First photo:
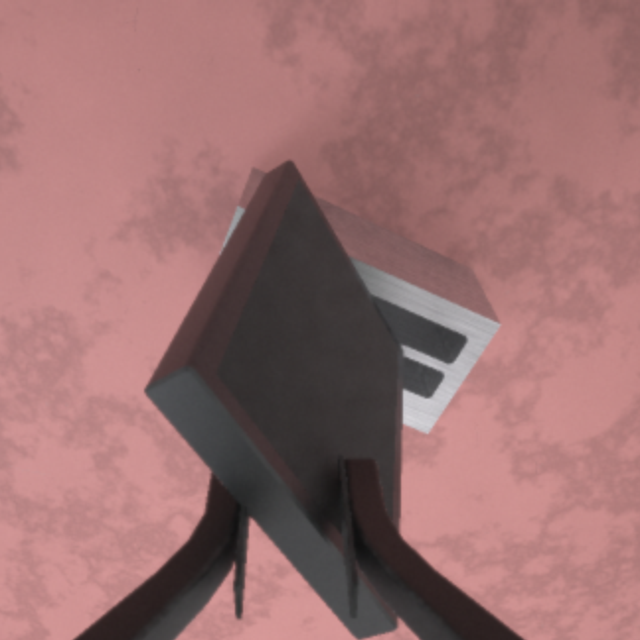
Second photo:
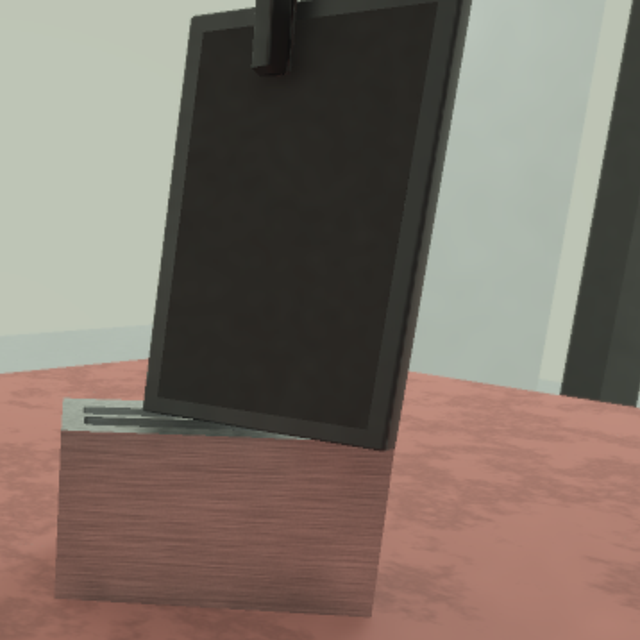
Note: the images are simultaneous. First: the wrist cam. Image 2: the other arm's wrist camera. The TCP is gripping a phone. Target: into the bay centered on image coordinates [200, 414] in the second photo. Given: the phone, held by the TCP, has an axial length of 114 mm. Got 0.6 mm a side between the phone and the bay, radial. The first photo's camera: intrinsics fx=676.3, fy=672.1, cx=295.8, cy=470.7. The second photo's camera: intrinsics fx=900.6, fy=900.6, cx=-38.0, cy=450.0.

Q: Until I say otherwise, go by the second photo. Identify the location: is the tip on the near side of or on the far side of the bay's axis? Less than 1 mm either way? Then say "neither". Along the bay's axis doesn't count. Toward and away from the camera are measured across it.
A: near side
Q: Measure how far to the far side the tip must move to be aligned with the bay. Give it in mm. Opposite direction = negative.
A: 21
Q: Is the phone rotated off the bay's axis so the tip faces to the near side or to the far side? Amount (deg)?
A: 6 degrees to the near side
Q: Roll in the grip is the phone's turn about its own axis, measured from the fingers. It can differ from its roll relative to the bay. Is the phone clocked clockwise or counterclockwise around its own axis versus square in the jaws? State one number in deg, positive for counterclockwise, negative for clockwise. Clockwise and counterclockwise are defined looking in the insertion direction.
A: 32
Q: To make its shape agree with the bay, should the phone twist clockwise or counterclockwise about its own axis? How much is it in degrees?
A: 34 degrees counterclockwise
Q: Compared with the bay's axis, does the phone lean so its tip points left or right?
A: left
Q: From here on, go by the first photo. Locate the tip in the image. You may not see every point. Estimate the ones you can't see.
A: (338, 271)
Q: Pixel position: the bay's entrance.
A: (343, 347)
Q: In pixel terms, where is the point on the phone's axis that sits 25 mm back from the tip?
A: (331, 307)
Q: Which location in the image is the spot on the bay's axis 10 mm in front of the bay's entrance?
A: (344, 361)
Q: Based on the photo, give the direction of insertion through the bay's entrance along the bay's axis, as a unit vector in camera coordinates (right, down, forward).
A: [0.03, -0.59, 0.81]
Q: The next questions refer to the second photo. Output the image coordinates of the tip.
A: (259, 428)
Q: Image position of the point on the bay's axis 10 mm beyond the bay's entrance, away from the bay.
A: (202, 382)
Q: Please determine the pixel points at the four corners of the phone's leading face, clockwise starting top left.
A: (143, 411), (157, 410), (393, 449), (382, 451)
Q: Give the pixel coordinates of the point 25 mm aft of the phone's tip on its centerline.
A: (271, 341)
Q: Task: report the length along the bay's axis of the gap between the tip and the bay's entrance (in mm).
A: 1
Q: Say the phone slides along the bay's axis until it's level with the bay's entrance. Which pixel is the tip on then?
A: (258, 433)
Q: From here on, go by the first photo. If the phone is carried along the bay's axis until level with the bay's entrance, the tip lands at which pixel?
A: (338, 269)
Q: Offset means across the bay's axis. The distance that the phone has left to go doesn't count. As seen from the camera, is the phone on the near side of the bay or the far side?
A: near
